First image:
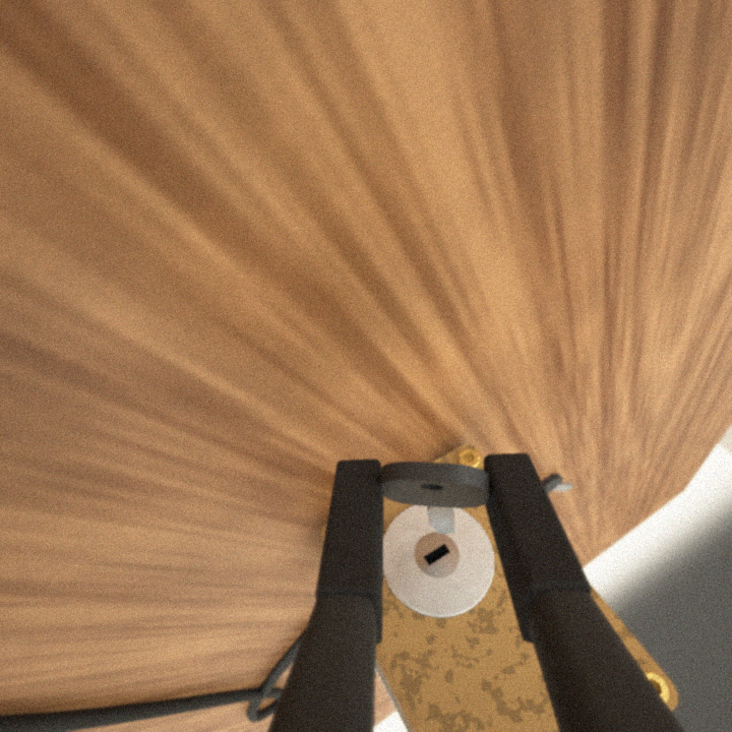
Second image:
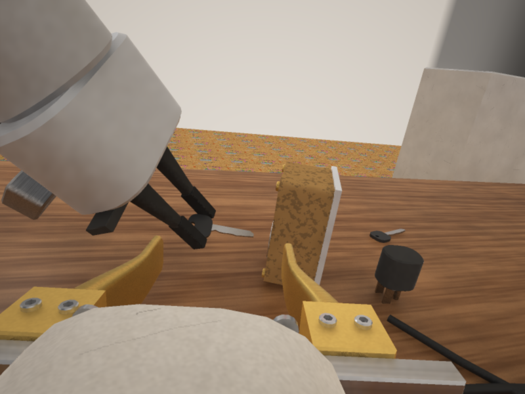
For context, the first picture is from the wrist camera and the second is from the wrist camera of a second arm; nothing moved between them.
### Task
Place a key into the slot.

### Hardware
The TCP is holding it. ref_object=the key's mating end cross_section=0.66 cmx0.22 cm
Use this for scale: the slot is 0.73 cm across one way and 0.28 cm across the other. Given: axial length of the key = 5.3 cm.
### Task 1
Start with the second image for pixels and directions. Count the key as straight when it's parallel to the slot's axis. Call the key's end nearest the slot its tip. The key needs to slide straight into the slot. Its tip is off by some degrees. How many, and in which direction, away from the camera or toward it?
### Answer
13 degrees, away from the camera.
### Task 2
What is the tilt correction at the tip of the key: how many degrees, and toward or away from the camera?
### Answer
13° toward the camera
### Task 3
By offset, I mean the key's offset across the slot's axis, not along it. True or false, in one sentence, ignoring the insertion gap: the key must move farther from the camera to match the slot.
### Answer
False, it must not move farther from the camera.
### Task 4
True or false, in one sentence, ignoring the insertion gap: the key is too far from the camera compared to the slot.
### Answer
True, it is too far from the camera.
